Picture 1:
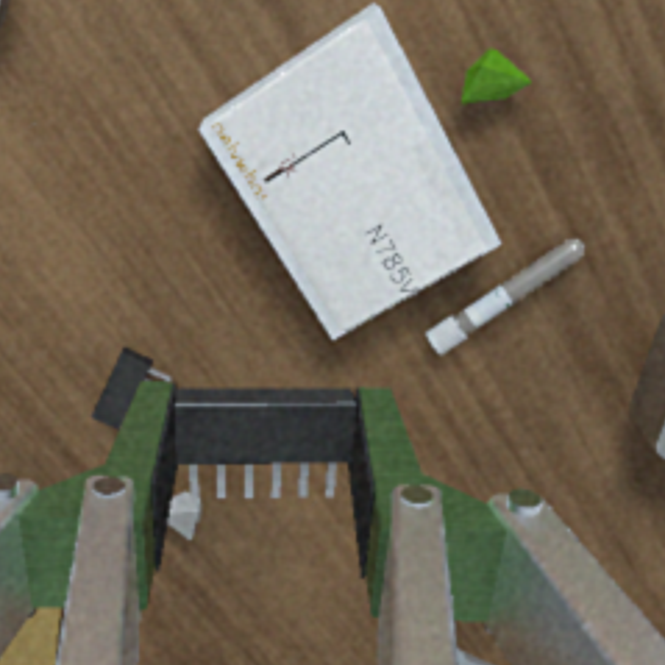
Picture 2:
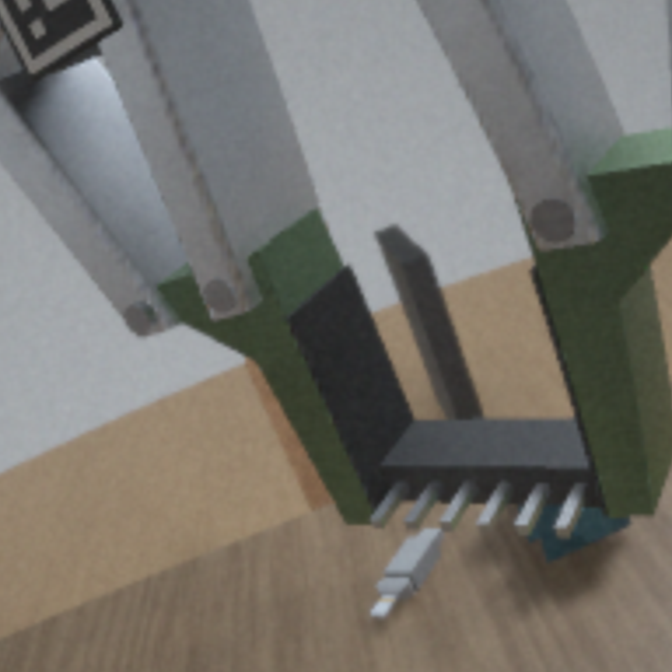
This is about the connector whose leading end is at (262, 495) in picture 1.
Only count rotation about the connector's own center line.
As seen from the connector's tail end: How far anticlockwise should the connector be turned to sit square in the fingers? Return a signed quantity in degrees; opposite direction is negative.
-4.0
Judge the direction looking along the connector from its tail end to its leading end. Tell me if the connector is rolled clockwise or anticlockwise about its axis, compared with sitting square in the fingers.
Anticlockwise
